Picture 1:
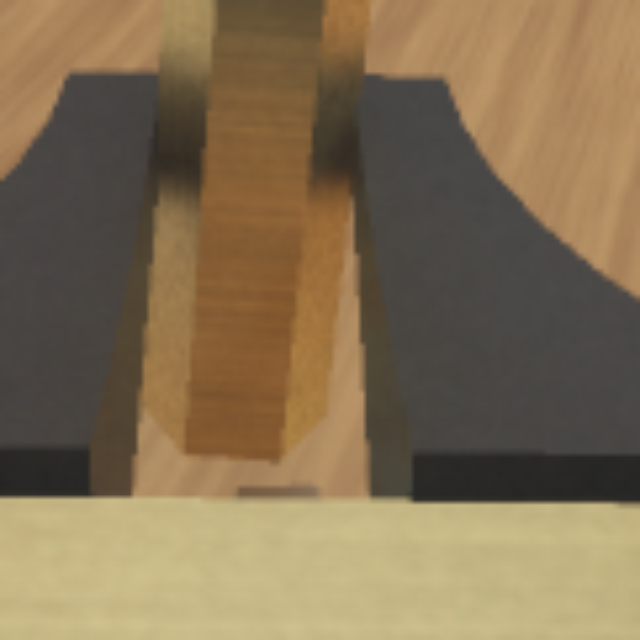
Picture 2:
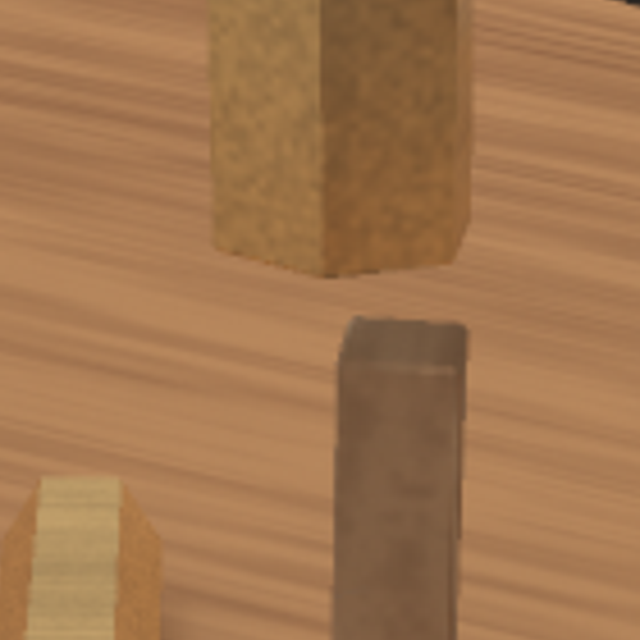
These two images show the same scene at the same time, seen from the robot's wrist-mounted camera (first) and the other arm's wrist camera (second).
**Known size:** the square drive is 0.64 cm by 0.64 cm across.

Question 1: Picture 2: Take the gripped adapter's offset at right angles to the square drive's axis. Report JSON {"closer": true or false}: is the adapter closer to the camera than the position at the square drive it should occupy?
{"closer": true}

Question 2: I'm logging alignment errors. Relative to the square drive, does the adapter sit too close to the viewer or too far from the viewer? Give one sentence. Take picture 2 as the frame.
It sits too close to the viewer.

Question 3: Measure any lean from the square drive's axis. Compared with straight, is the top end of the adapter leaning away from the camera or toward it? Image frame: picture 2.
Away

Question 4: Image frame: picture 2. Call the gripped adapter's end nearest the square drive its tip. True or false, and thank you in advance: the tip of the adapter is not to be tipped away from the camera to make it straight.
False
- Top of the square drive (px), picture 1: x=280, y=509
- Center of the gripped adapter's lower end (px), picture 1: x=233, y=413
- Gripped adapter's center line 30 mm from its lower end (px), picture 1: x=264, y=36
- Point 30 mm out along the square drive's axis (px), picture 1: x=287, y=150
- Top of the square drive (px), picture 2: x=403, y=340
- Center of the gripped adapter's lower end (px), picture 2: x=344, y=238
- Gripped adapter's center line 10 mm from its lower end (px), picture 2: x=343, y=38
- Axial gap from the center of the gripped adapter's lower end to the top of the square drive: 6.7 mm
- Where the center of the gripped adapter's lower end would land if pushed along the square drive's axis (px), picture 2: x=342, y=362
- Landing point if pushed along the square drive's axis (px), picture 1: x=233, y=486
